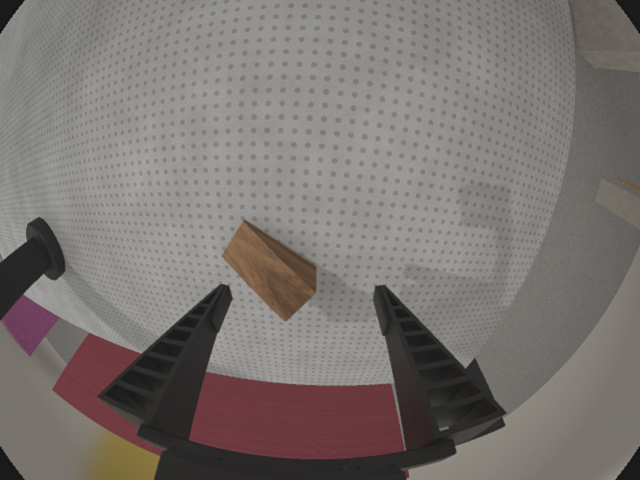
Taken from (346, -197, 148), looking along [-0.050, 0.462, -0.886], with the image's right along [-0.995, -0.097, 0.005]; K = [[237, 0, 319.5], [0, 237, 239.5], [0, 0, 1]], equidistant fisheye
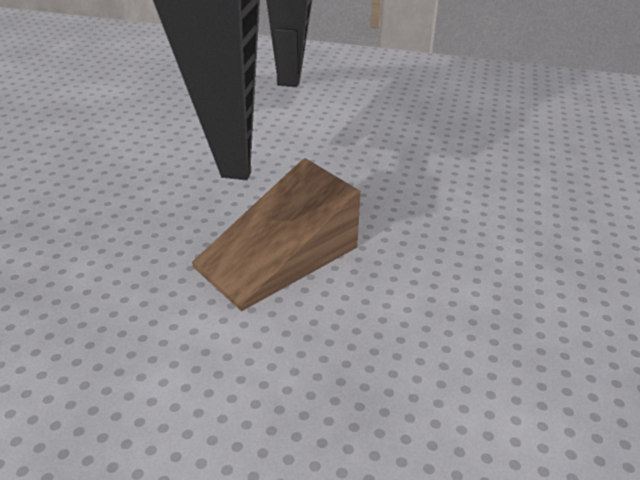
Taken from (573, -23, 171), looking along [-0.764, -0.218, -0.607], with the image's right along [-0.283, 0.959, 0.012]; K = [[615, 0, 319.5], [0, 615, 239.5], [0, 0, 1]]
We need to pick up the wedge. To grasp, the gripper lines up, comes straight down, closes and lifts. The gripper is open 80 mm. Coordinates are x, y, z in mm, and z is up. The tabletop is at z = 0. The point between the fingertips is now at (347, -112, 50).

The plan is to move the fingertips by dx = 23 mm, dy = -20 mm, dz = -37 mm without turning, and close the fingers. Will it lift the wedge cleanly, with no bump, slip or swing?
No

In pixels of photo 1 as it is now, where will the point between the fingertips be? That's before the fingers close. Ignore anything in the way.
(269, 228)

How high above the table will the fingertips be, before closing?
13 mm

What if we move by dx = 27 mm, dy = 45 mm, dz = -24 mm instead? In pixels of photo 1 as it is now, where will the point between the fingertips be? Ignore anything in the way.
(263, 314)

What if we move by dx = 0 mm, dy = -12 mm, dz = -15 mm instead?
(303, 259)

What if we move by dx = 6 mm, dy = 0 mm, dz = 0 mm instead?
(289, 292)

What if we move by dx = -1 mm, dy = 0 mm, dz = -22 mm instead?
(304, 270)

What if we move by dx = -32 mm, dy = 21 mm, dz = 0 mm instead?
(352, 322)

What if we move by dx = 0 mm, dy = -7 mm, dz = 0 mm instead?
(301, 283)

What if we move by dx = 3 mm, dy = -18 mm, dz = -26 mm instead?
(300, 240)
